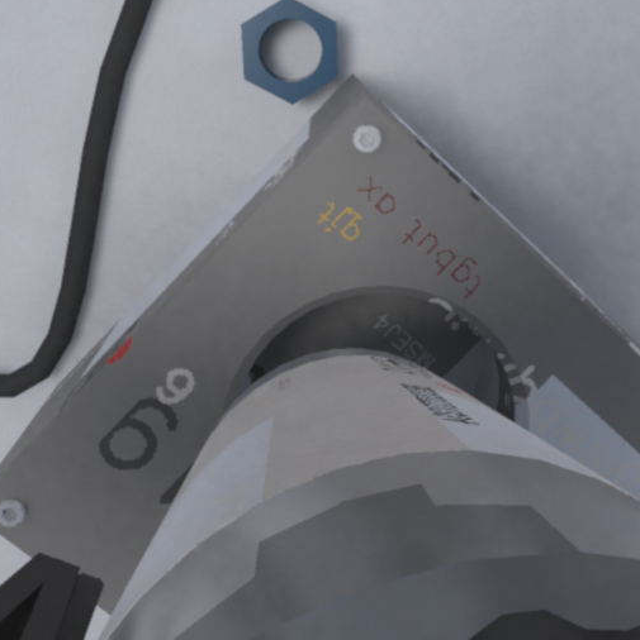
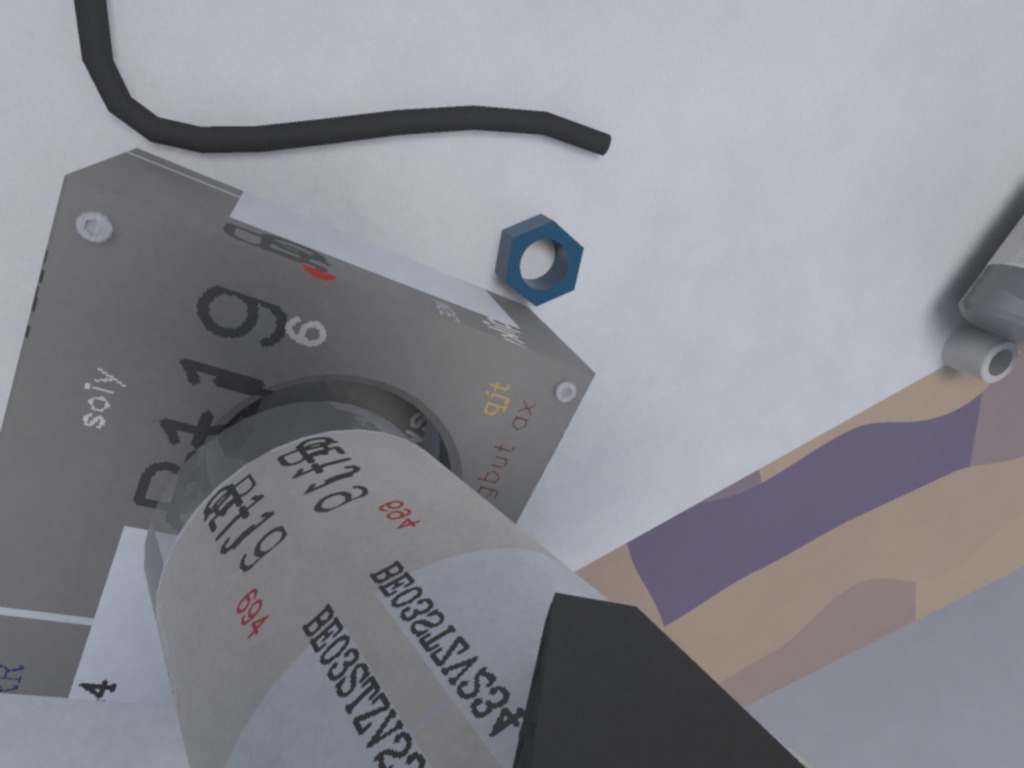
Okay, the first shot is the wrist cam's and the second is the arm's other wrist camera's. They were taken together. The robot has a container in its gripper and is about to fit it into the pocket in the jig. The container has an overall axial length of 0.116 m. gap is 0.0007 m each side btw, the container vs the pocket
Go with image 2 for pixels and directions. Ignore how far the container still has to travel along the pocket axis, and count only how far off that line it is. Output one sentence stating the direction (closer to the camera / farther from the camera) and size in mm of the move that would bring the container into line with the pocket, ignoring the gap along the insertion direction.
Move it 3.7 mm farther from the camera.
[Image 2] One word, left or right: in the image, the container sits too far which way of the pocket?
left
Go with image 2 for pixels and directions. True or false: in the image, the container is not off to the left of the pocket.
False
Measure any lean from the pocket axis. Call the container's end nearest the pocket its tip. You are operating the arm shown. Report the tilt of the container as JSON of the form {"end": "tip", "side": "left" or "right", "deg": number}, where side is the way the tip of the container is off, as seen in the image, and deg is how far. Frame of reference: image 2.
{"end": "tip", "side": "left", "deg": 17.5}
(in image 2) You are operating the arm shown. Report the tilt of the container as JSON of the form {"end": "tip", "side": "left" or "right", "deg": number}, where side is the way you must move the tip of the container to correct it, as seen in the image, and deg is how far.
{"end": "tip", "side": "right", "deg": 17.5}
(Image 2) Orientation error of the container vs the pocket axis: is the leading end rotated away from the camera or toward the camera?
away
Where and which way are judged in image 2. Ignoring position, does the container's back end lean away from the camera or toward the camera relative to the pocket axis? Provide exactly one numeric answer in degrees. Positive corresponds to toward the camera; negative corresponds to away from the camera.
+5.3
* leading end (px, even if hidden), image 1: (347, 505)
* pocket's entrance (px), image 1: (377, 434)
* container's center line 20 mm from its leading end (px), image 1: (357, 545)
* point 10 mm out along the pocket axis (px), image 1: (382, 465)
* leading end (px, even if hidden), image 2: (299, 527)
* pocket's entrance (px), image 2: (331, 497)
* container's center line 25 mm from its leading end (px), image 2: (352, 607)
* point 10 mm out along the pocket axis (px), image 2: (334, 527)
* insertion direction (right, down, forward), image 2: [-0.29, -0.41, 0.87]
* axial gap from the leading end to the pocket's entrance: 14.0 mm
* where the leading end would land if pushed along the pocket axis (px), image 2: (299, 483)
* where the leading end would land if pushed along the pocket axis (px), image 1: (344, 457)
